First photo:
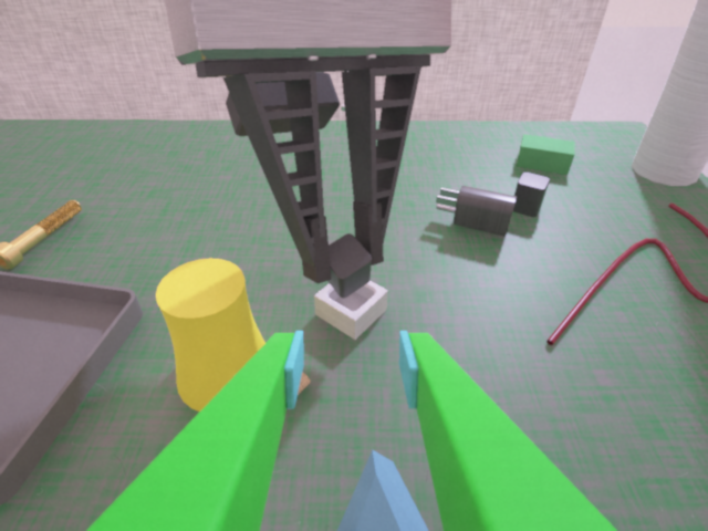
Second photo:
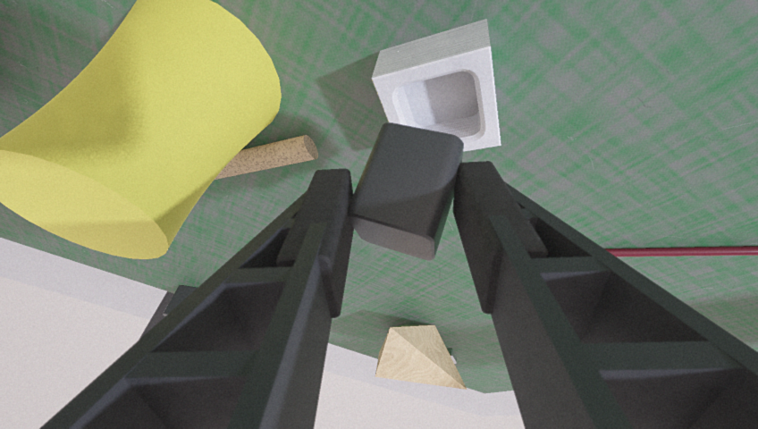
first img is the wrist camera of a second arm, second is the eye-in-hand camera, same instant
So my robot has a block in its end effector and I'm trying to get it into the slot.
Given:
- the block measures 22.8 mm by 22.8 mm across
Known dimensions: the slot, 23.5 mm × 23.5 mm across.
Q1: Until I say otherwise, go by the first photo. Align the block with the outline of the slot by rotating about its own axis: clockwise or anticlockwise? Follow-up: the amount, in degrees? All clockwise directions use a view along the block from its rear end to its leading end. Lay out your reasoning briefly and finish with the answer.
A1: Across its leading end, its midline runs from (332, 286) to (360, 267)
Matched to the slot, that would run from (335, 289) to (357, 264)
So it's rolled about 15° clockwise
Final answer: 15° anticlockwise
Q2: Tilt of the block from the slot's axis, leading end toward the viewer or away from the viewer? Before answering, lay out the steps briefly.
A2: If it were straight, the block would be seen about 48° from end-on
It's seen about 26° from end-on
Its rear end leans 48 - 26 = 22° toward the viewer, so its leading end points away from the viewer
Final answer: away
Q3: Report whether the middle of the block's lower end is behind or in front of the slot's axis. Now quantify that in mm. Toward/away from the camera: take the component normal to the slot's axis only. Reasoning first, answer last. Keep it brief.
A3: The first photo: leading end at (346, 276), slot at (351, 292)
The second photo: leading end at (423, 151), slot at (439, 114)
Let g be the gap along the axis, d the offset away from the first photo's camera, and s the offset to the right in the first photo
s ≈ -2.9 mm
In the first photo it looks 9.9 mm out along the axis: 0.71 g + 0.7 d = 9.9
In the second photo it looks 10.2 mm out along the axis: 0.57 g - 0.67 d + 0.48 s = 10.2
Solving: g = 16.9 mm, d = -3.0 mm
Final answer: 3.0 mm in front
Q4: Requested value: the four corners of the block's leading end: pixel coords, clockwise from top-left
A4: (322, 273), (350, 255), (371, 280), (342, 299)
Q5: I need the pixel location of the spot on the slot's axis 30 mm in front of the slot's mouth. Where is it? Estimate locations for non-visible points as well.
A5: (351, 257)
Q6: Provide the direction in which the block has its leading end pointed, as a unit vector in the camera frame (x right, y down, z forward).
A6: [0.02, 0.47, 0.88]
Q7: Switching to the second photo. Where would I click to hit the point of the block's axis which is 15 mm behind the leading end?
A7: (407, 196)
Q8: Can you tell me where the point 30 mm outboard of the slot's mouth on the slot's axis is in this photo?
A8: (435, 182)
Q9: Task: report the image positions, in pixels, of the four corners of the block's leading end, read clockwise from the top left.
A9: (382, 120), (463, 136), (458, 177), (392, 162)
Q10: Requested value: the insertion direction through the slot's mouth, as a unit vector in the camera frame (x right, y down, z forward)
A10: [0.14, -0.77, 0.62]
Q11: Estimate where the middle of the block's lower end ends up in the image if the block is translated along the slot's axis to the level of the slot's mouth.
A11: (426, 116)
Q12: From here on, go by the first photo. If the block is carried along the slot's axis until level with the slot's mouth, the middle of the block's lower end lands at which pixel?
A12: (346, 296)
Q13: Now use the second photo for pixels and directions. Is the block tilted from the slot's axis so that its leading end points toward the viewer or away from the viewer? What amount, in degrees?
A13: 18° toward
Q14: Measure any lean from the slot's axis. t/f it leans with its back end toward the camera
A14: false
